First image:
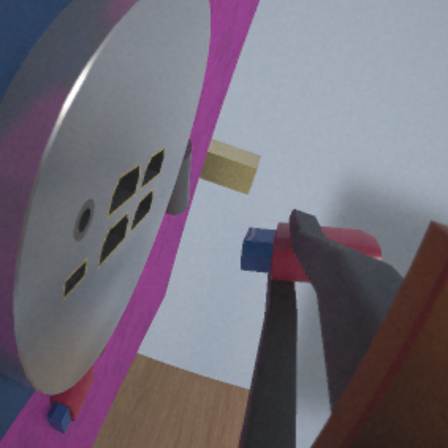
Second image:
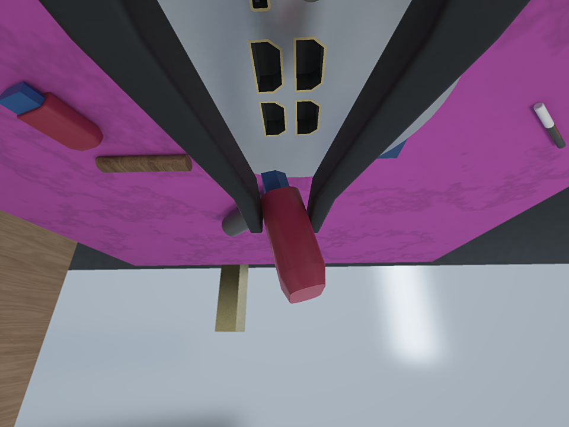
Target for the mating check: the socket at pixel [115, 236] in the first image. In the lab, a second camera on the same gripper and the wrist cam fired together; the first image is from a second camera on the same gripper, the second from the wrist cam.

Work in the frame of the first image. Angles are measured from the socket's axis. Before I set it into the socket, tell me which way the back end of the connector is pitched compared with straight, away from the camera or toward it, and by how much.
Toward the camera by 10°

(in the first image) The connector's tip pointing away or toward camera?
away

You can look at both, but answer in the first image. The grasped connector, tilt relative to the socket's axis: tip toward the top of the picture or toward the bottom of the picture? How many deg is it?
down, 12°

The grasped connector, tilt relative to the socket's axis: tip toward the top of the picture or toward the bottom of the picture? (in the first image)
down

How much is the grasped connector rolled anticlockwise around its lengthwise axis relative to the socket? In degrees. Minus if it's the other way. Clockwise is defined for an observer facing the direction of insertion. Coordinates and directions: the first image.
-3

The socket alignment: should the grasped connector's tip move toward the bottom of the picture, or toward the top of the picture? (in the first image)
down

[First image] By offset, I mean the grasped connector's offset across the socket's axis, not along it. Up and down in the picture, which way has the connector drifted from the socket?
Up

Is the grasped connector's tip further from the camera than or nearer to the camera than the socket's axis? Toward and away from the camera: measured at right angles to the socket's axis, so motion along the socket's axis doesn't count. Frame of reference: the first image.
further

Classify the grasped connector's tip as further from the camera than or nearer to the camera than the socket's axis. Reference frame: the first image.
further
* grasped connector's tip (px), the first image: [245, 246]
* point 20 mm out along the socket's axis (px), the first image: [173, 258]
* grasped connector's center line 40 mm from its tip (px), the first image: [354, 256]
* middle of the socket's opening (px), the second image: [267, 69]
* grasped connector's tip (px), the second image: [274, 185]
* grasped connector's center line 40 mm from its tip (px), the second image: [300, 272]
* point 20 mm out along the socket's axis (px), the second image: [266, 104]
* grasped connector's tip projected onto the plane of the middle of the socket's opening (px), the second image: [275, 114]
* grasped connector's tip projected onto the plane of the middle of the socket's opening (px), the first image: [141, 208]
